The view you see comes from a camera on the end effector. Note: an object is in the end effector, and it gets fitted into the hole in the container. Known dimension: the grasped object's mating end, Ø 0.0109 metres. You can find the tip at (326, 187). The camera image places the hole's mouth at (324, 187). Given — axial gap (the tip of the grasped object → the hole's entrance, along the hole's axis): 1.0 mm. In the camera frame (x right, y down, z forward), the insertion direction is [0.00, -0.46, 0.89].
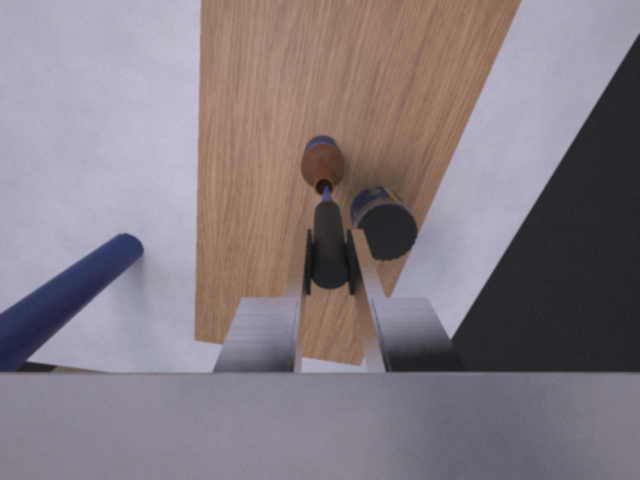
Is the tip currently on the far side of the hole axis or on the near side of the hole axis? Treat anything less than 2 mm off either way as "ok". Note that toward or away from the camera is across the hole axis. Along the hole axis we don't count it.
ok
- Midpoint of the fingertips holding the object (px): (328, 247)
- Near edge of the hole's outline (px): (323, 178)
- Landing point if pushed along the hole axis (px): (326, 186)
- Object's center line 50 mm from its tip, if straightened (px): (328, 212)
